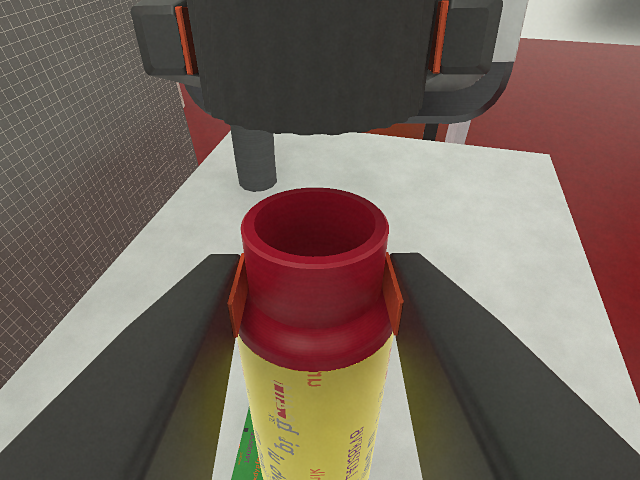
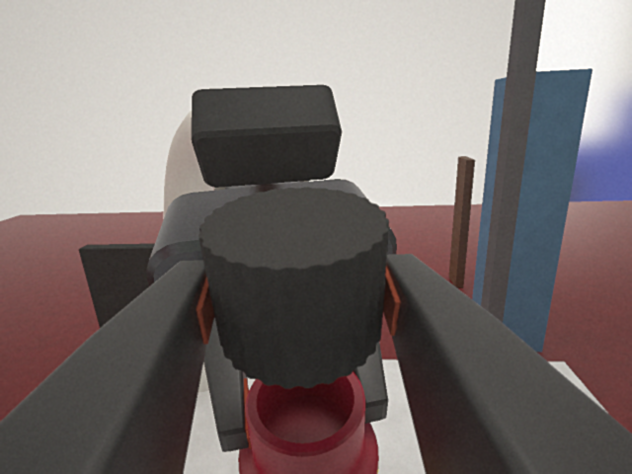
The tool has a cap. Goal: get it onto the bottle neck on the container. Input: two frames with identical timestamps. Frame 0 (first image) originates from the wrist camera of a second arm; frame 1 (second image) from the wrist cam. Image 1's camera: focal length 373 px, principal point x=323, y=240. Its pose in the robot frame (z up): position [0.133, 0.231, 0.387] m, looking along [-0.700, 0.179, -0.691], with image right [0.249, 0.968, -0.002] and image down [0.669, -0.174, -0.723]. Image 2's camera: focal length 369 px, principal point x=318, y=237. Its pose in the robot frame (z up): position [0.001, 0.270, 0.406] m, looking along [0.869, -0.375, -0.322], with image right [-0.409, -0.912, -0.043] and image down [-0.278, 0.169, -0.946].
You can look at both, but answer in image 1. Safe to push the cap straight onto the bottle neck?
Yes. It's lined up and straight, so slide it straight on.
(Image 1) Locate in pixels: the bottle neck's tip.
x=315, y=219
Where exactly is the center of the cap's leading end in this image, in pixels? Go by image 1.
x=313, y=99
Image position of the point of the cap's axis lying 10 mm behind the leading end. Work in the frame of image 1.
x=313, y=33
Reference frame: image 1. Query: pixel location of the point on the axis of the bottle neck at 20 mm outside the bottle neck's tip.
x=314, y=125
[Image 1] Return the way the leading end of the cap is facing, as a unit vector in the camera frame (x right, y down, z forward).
[-0.01, 0.82, 0.57]
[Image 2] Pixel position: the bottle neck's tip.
x=305, y=396
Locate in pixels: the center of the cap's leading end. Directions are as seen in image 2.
x=301, y=322
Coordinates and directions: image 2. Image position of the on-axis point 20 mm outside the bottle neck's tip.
x=301, y=338
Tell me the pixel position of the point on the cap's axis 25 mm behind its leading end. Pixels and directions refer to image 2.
x=295, y=224
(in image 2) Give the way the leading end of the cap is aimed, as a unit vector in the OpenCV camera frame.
[0.03, 0.89, 0.46]
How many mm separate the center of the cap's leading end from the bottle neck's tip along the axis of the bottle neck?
24.6 mm
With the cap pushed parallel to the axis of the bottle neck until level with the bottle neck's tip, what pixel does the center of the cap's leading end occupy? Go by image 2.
x=306, y=396
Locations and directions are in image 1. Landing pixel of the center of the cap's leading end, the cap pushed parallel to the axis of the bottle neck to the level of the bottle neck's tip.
x=314, y=219
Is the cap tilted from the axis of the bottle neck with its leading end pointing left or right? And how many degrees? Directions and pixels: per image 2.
0°
